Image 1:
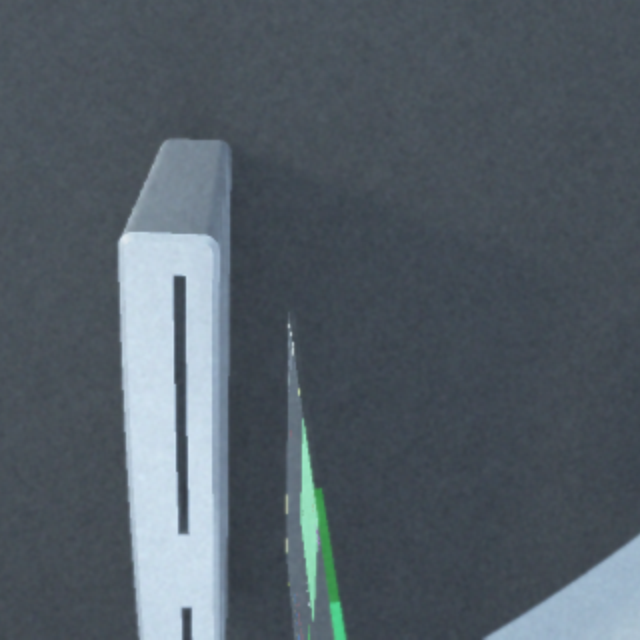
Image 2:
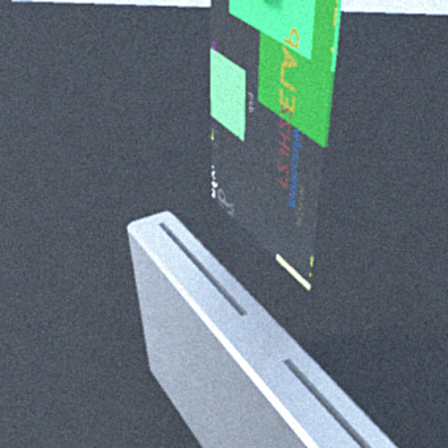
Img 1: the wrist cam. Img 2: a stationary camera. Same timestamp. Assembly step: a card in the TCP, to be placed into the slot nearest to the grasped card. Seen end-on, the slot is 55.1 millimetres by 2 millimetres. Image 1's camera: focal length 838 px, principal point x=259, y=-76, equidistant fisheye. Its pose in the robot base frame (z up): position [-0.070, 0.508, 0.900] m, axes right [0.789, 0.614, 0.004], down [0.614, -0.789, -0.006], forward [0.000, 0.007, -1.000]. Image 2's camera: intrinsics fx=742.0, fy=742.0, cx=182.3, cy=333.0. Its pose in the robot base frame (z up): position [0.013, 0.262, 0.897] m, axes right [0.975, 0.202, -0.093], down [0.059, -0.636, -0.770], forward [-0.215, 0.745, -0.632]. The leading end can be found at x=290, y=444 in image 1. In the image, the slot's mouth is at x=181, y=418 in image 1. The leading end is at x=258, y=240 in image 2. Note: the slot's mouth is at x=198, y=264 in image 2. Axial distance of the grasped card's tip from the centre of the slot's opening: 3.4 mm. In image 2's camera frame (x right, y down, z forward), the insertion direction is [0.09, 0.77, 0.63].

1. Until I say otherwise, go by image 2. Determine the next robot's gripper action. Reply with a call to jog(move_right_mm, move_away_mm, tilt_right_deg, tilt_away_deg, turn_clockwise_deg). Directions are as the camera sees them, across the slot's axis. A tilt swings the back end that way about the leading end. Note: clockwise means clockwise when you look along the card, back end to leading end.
jog(-17.6, -5.4, -3, 2, 2)
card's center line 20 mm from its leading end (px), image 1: x=299, y=523
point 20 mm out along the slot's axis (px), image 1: x=170, y=487
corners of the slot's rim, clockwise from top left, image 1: x=173, y=277, x=185, y=277, x=189, y=533, x=178, y=533
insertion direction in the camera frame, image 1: [0.00, 0.01, 1.00]
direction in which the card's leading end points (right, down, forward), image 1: [-0.04, -0.06, 1.00]
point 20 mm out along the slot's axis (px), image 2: x=192, y=203
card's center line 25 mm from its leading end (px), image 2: x=261, y=162
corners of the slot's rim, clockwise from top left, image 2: x=158, y=224, x=164, y=222, x=247, y=313, x=240, y=315
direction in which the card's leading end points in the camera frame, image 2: [0.04, 0.74, 0.67]
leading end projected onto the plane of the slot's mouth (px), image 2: x=258, y=250
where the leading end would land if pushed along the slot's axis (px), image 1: x=289, y=433

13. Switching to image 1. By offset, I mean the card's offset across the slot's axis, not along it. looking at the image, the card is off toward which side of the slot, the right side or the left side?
the right side
